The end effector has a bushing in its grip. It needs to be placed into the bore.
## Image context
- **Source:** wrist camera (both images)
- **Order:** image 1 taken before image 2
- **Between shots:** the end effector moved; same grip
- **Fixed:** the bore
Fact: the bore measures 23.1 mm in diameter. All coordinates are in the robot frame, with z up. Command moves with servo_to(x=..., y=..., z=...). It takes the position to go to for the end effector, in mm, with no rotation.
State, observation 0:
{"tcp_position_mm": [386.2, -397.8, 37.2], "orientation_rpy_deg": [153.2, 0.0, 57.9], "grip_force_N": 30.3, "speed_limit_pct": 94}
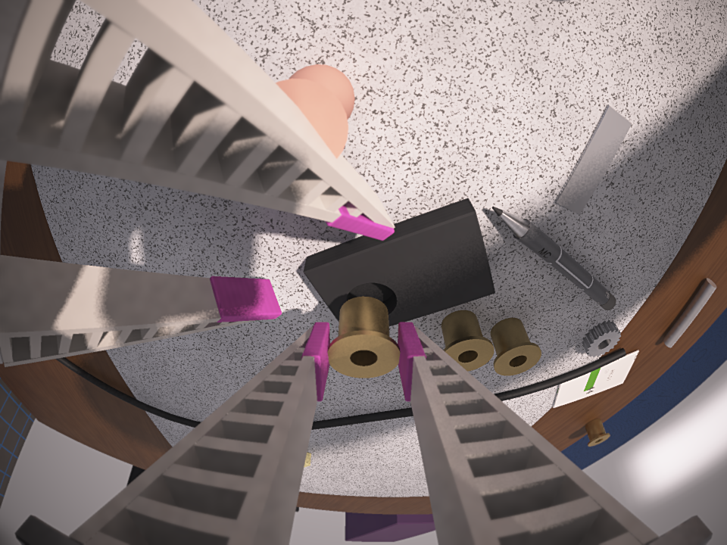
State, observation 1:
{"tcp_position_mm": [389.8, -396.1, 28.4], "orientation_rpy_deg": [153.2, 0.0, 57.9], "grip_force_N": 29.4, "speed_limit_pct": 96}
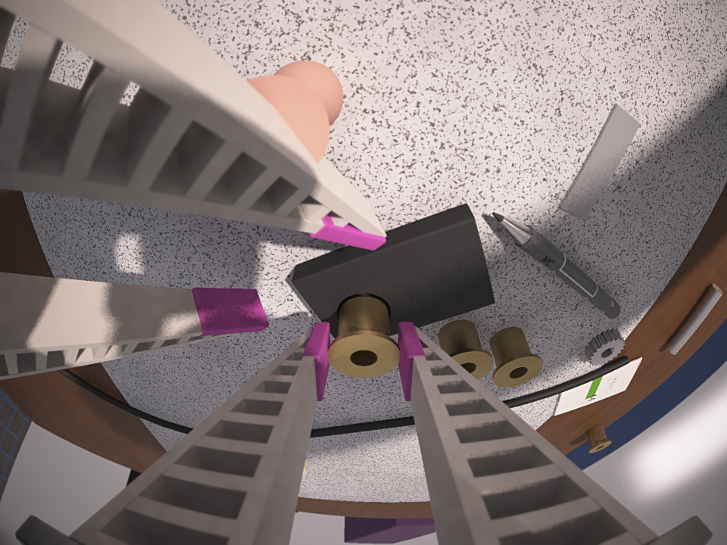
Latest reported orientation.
[153.2, 0.0, 57.9]
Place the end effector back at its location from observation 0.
servo_to(x=386.2, y=-397.8, z=37.2)
